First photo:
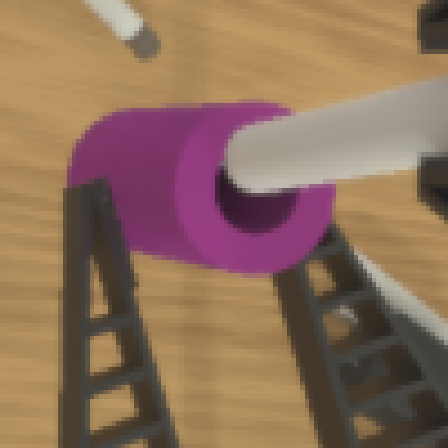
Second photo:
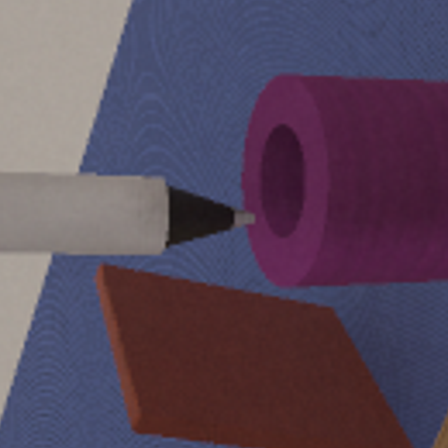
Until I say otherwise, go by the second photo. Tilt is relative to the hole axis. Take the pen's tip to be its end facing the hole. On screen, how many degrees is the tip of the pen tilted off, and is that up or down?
2°, down
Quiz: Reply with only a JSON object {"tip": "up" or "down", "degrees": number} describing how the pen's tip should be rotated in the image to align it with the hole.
{"tip": "up", "degrees": 2}
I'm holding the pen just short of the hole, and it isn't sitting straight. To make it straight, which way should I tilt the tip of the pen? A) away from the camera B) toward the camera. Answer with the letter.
A
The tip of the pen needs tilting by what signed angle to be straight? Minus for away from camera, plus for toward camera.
-5°
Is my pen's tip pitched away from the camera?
No.
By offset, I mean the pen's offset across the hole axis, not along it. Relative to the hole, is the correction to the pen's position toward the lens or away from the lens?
Toward the lens
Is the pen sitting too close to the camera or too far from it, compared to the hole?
Too far
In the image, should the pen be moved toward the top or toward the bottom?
Top
